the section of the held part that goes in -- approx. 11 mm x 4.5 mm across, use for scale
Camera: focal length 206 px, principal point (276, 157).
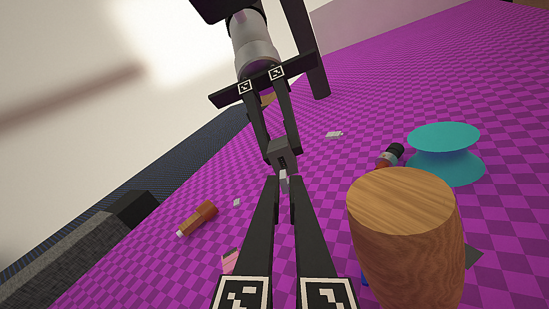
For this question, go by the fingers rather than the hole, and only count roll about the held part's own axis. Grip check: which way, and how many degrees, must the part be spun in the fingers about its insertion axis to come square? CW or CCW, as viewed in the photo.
CW 13°
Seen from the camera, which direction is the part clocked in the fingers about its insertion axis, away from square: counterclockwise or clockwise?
counterclockwise
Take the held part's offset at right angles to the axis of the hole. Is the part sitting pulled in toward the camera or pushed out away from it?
Pushed out away from the camera, 4.4 mm.
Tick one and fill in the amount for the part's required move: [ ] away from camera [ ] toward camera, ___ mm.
Toward camera, 4.4 mm
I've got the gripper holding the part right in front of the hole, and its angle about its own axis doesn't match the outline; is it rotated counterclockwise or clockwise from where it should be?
It's rotated 9° clockwise from where it should be.
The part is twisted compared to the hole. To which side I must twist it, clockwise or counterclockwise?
Counterclockwise
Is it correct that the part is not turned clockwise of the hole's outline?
No
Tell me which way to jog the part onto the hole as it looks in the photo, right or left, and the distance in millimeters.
Left, 1.4 millimeters
